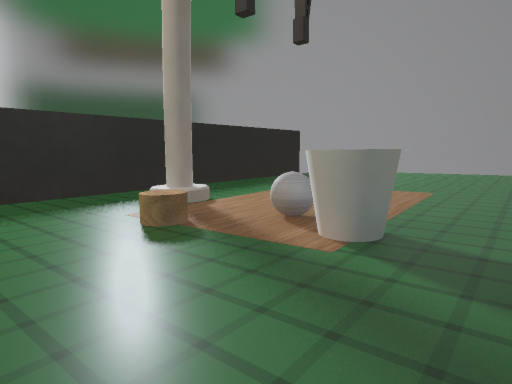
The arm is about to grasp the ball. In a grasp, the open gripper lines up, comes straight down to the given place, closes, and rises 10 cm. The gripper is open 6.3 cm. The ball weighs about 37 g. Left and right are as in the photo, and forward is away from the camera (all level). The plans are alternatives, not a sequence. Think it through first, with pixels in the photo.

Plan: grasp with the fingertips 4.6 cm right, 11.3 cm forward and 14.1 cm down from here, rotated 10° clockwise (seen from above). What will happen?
Open fingertips: (293, 205) and (329, 199)
Their height above the table: 1.5 cm
Way in: a finger hits the ball at (290, 183).
Answer: A finger hits the ball on the way in.

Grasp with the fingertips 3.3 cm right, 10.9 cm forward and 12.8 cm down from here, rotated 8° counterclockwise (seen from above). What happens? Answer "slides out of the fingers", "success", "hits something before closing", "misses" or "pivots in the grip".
Open fingertips: (289, 194) and (311, 187)
Their height above the table: 2.9 cm
Way in: clear.
The fingers overlap it by 1.9 cm from their tips.
Width at the pads: 4.5 cm
Once gripped, the pads press on it about 20° from head-on.
Weight: about 37 g
Center of mass: (292, 194), 1.0 cm horizontally from the middle of where it's gripped
The pads can hold that.
Answer: success

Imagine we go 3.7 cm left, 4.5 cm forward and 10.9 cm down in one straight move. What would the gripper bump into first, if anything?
Path of the gripper's tip: (276, 30) to (231, 178)
Height above the table: 15.7 cm to 4.8 cm
Nothing is in the way.
Answer: Nothing
